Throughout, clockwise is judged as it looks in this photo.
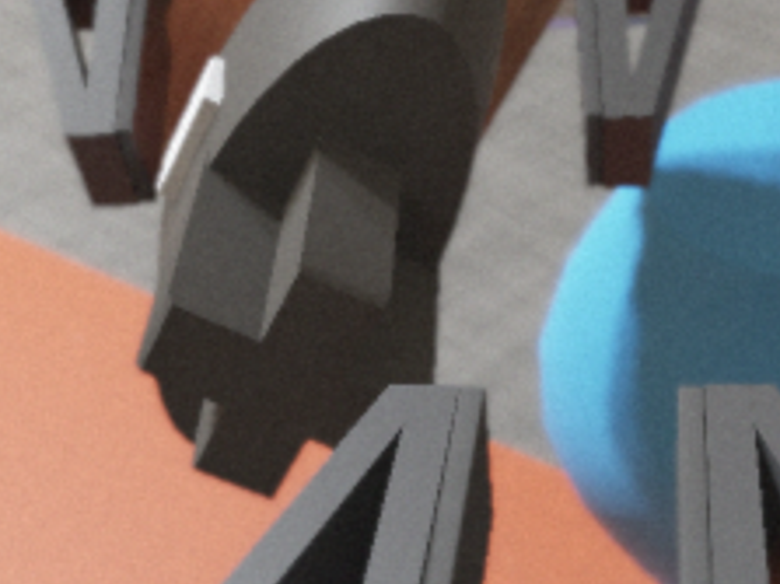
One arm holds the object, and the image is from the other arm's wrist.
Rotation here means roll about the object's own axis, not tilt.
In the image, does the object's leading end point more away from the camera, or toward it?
Toward

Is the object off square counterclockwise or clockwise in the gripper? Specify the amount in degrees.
Clockwise, 31 deg

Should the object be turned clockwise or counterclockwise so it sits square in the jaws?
Counterclockwise
